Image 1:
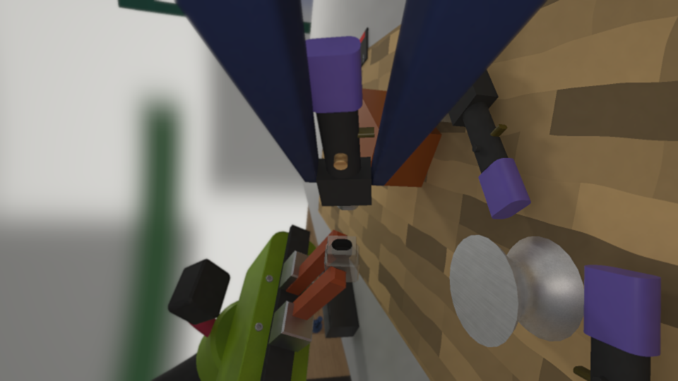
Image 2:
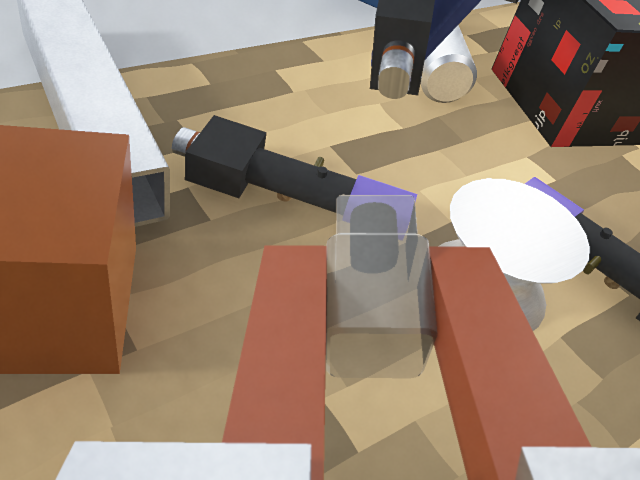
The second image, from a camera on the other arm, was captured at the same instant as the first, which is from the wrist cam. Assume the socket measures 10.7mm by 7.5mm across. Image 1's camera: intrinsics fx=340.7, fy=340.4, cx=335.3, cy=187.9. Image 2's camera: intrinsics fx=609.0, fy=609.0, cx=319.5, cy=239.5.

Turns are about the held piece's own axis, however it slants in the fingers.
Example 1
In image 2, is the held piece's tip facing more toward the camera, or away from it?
toward
